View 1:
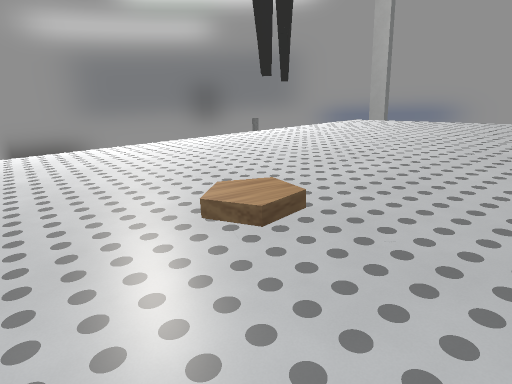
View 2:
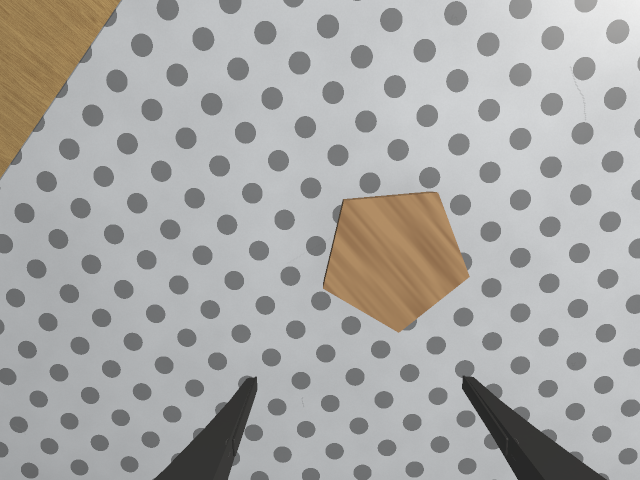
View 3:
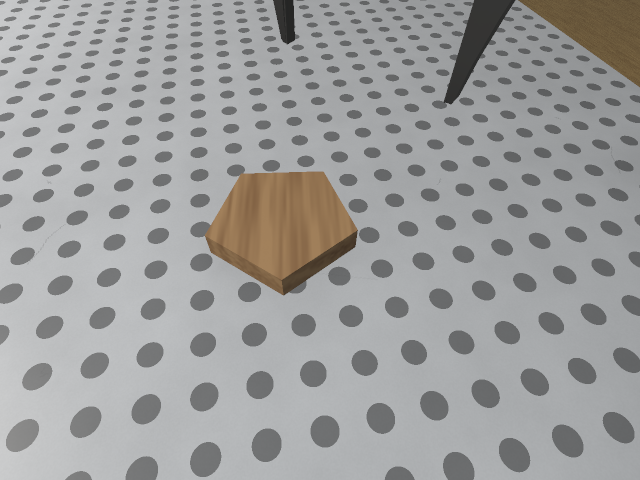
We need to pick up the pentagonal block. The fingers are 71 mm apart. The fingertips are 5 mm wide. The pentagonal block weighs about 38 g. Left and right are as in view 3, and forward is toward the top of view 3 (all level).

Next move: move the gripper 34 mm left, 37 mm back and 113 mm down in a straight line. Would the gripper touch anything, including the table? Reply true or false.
true
